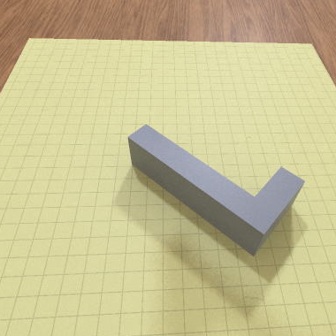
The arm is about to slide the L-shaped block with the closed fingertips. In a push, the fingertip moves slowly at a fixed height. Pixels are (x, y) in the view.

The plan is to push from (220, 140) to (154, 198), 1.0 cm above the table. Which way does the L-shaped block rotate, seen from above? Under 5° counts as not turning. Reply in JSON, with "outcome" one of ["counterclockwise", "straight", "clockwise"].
{"outcome": "counterclockwise"}
